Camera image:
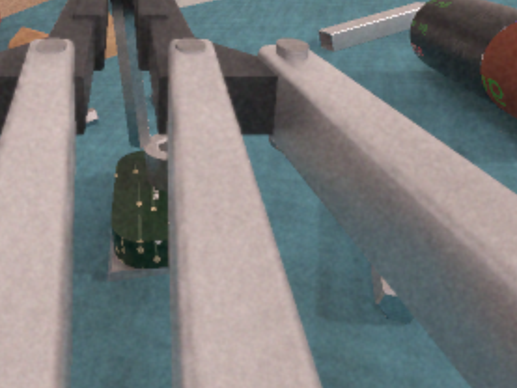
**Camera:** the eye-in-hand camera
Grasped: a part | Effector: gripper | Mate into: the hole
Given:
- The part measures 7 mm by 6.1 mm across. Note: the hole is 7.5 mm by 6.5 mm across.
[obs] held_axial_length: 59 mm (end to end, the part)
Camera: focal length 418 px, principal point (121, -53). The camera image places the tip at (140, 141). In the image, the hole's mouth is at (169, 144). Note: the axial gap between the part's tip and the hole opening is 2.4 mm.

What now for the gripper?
Swing the part's back end 11 degrees farther from the camera, pivoting on its tip. Move the part 8.6 mm right and 1.2 mm farther from the camera. Then push it straight in.
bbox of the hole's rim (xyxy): [158, 138, 181, 151]
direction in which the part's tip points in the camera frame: [0.12, 0.96, 0.24]
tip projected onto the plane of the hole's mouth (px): (141, 149)
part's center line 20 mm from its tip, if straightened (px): (132, 75)
